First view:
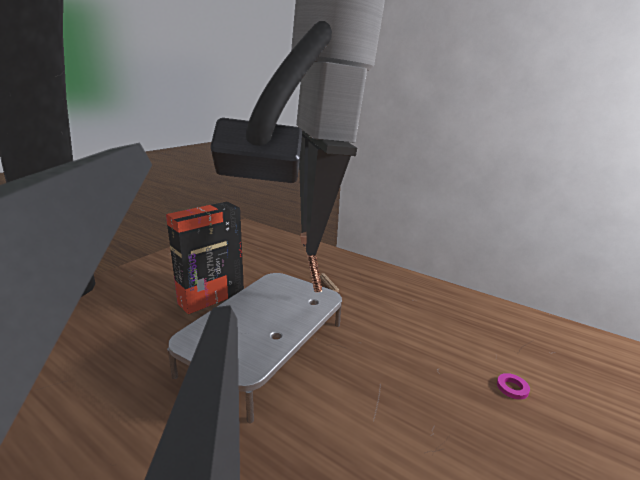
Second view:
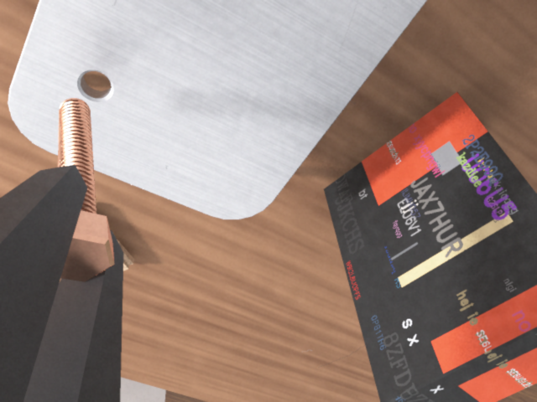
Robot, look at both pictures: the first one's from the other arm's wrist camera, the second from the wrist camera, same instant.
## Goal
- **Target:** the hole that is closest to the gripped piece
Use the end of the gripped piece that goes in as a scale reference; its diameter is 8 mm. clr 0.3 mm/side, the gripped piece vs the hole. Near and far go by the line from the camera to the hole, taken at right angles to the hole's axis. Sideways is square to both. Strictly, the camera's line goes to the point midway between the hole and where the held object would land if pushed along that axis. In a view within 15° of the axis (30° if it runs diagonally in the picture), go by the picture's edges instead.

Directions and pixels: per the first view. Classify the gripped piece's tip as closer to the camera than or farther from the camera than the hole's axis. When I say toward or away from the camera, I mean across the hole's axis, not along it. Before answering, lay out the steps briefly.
The first view: tip at (318, 290), hole at (313, 302)
The second view: tip at (74, 110), hole at (95, 86)
Let g be the gap along the axis, d the offset away from the first view's camera, and s the offset to the right in the first view
s ≈ 3.6 mm
In the first view it looks 10.4 mm out along the axis: 0.84 g + 0.55 d = 10.4
In the second view it looks -2.6 mm across the axis (right is positive): 0.46 d - 0.89 s = -2.6
Solving: g = 11.5 mm, d = 1.3 mm
Answer: Farther

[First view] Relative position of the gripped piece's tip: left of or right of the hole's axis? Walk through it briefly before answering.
Tip at (318, 290), hole at (313, 302)
Gap along the axis ≈ 11.7 mm
Pushed straight in, it lands at (317, 301)
Its miss has a component of 3.9 px right
Scale that way ≈ 1.09 px/mm
Offset = 3.9 / 1.09 = 3.6 mm
Answer: Right

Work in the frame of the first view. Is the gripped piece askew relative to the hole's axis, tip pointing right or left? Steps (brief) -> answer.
Tip at (318, 290)
30 mm back along its center line: (312, 260)
If it were straight, that would be at (319, 260)
The difference has a component of 6.9 px left
At about 1.15 px/mm, that's 6.9 / 1.15 = 6.0 mm
Its tail end leans asin(6.0 / 30) = 12° that way, so its tip points right
Answer: Right

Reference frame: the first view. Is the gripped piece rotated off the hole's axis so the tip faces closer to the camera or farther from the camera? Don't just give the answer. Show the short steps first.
Tip at (318, 290)
30 mm back along its center line: (312, 260)
If it were straight, that would be at (319, 260)
The difference has a component of 0.6 px farther from the camera
At about 0.52 px/mm, that's 0.6 / 0.52 = 1.2 mm
Its tail end leans asin(1.2 / 30) = 2° that way, so its tip points closer to the camera
Answer: Closer
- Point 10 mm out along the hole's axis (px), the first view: (314, 292)
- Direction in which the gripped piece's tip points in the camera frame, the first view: [0.16, 0.92, 0.36]
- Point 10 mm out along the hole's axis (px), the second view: (88, 103)
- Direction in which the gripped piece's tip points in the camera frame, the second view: [-0.28, -0.64, 0.71]
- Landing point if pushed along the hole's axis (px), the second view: (83, 89)

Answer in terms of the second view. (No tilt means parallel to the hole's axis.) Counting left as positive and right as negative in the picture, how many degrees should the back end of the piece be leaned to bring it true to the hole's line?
11°
